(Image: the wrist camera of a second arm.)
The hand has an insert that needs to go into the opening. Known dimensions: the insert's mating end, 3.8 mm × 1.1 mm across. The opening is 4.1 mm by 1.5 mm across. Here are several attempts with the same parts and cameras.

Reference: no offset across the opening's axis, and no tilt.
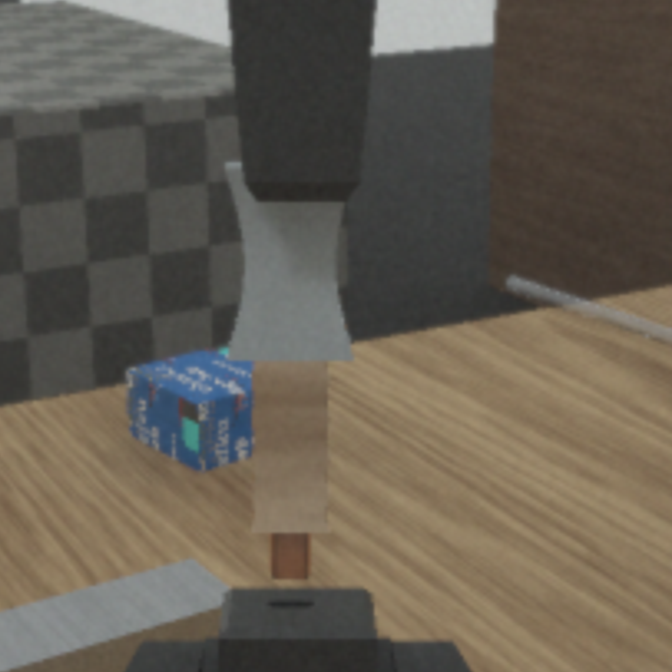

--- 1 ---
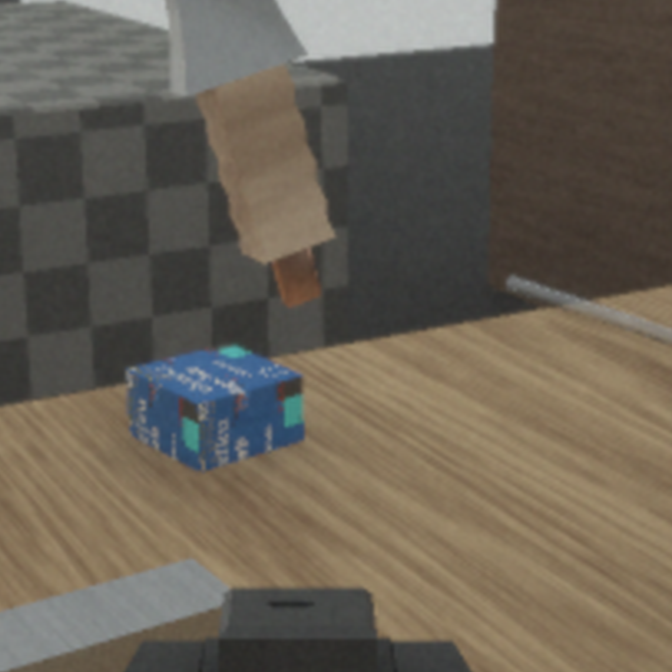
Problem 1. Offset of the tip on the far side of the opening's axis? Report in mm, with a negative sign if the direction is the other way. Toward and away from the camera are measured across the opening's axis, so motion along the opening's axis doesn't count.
-0.8
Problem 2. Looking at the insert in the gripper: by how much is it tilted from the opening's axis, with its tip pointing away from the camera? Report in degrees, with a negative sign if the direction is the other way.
7
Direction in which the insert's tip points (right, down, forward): [0.26, 0.92, 0.29]

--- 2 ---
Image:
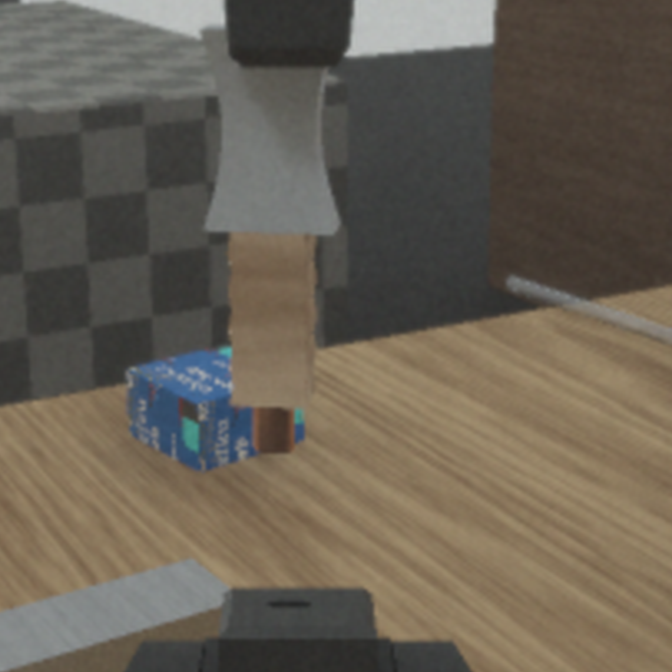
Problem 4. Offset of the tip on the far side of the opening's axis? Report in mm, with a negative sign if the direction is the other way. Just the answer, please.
-0.1
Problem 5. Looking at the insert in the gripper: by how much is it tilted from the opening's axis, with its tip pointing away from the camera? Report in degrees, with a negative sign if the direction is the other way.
5
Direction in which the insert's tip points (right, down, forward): [0.00, 0.96, 0.27]

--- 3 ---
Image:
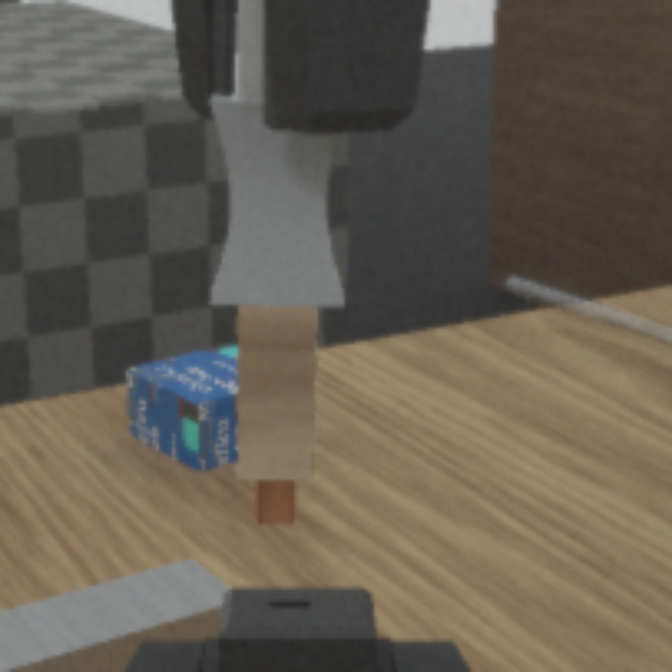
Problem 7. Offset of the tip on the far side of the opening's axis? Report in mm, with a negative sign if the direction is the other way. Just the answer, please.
-2.9
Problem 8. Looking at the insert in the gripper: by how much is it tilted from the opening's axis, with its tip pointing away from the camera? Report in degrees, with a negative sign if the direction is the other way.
5
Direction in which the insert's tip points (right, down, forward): [-0.01, 0.96, 0.27]

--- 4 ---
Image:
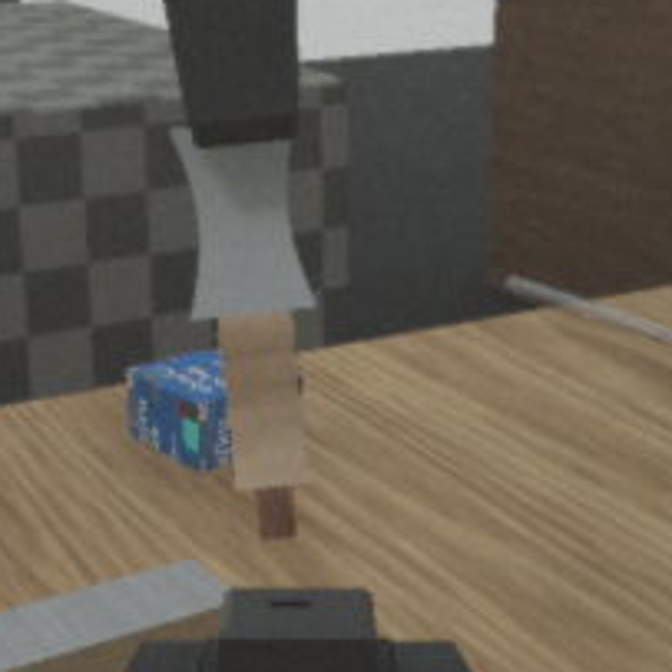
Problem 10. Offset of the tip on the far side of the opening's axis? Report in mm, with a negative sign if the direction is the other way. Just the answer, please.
0.1
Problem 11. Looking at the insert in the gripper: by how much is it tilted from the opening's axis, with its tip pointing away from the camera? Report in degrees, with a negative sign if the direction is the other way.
-7
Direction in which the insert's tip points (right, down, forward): [0.11, 0.99, 0.06]

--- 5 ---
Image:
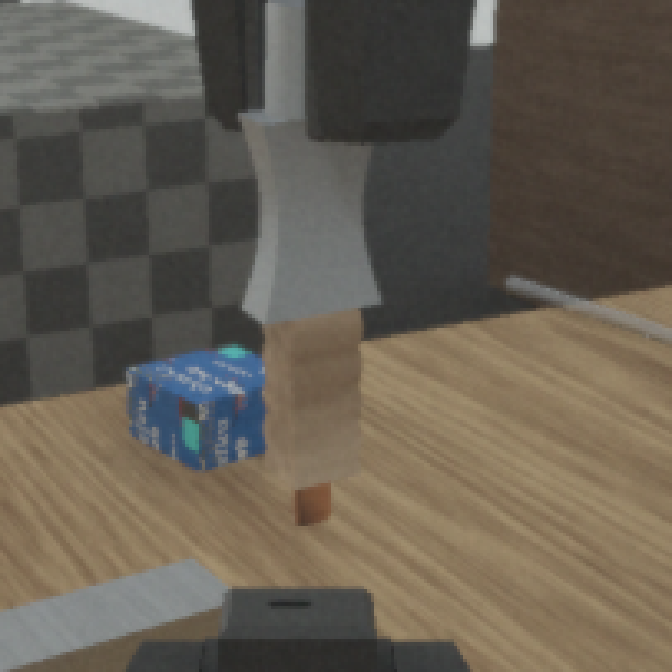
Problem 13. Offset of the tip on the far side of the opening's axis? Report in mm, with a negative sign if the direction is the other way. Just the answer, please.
-0.9
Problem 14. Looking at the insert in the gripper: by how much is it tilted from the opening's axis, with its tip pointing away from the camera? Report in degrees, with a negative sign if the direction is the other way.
10
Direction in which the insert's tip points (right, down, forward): [0.00, 0.94, 0.34]

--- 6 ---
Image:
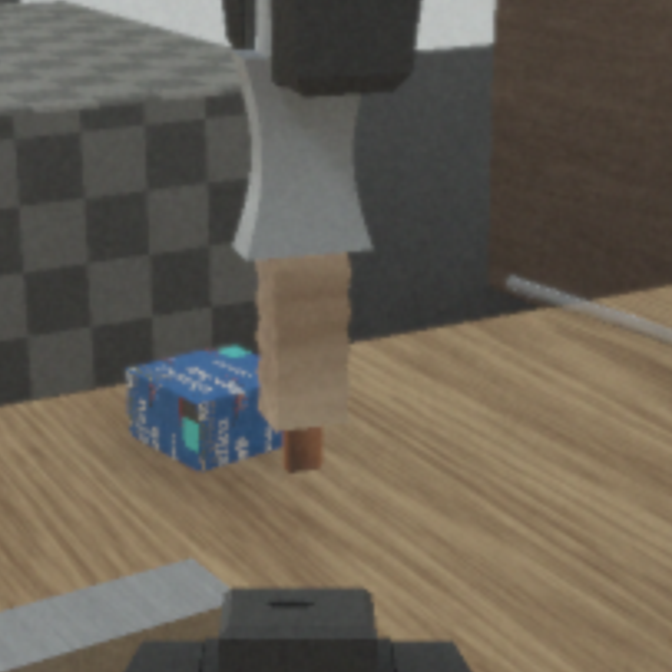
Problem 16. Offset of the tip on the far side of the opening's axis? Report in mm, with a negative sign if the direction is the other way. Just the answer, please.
0.2
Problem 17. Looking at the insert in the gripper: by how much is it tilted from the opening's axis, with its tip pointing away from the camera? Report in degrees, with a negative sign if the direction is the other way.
7
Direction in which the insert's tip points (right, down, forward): [0.00, 0.95, 0.30]
